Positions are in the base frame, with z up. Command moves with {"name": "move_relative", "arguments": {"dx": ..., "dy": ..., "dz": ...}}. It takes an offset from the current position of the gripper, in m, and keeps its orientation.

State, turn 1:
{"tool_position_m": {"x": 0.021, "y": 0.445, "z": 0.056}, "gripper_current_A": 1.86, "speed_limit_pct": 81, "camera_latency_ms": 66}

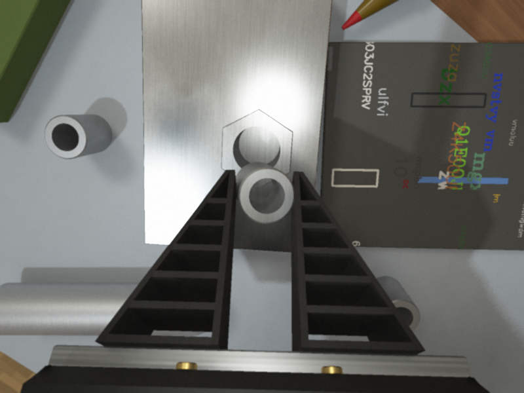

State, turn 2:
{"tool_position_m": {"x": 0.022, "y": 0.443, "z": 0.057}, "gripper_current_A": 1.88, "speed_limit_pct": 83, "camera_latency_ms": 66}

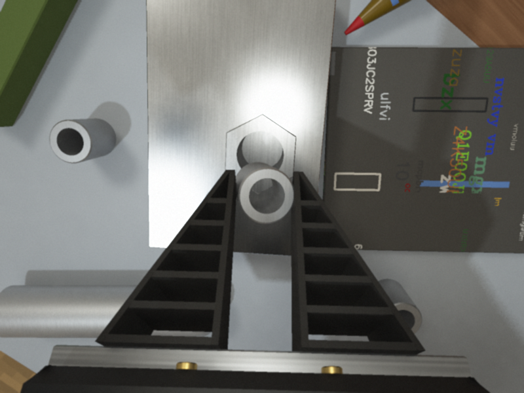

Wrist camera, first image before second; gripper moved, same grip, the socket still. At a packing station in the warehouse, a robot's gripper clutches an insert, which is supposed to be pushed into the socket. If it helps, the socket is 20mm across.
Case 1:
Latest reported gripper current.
1.88 A
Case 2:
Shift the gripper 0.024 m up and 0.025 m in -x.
{"name": "move_relative", "arguments": {"dx": -0.025, "dy": 0.000, "dz": 0.024}}
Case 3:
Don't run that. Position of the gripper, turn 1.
{"x": 0.021, "y": 0.445, "z": 0.056}
